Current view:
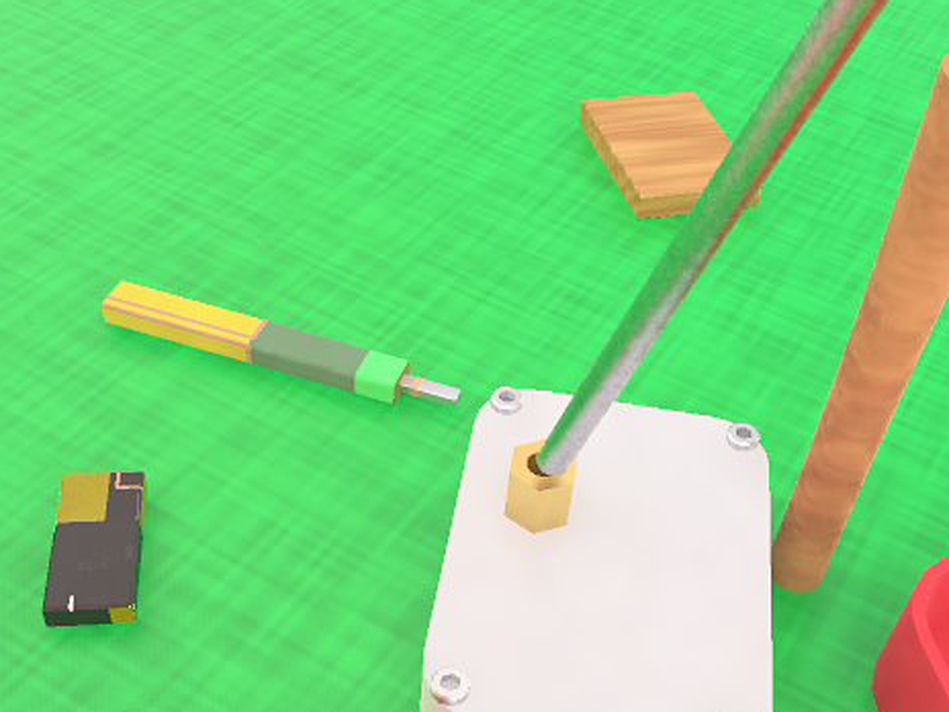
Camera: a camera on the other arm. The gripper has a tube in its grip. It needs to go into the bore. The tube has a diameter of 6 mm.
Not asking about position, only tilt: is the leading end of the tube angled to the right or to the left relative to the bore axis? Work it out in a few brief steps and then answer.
Leading end at [552, 461]
50 mm back along its center line: [667, 285]
If it were straight, that would be at [589, 222]
The difference has a component of 85.6 px to the right
At about 6.92 px/mm, that's 85.6 / 6.92 = 12.4 mm
Its top leans asin(12.4 / 50) = 14° that way, so its leading end points to the left
So: Left

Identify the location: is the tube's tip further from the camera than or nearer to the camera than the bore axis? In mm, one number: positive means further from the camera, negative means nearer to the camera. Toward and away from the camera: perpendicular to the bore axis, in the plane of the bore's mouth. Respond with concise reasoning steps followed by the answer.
Leading end at [552, 461], bore at [543, 464]
Gap along the axis ≈ 3.6 mm
Pushed straight in, it lands at [549, 475]
Its miss has a component of 9.9 px nearer to the camera
Scale that way ≈ 3.98 px/mm
Offset = 9.9 / 3.98 = 2.5 mm
So: -2.5

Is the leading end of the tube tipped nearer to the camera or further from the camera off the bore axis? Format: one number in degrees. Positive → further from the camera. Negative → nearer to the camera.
11

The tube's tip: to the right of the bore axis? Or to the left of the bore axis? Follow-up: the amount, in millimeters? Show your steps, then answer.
Leading end at [552, 461], bore at [543, 464]
Gap along the axis ≈ 3.6 mm
Pushed straight in, it lands at [549, 475]
Its miss has a component of 7.8 px to the right
Scale that way ≈ 5.58 px/mm
Offset = 7.8 / 5.58 = 1.4 mm
So: 1.4 mm right

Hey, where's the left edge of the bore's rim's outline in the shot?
[526, 461]

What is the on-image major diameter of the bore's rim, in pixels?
35

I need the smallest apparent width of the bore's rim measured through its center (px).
25

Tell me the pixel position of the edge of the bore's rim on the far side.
[545, 452]

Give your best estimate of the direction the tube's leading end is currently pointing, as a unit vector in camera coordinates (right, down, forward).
[-0.31, 0.46, 0.83]

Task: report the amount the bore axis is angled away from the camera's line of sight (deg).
45

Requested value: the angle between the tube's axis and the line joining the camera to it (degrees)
37
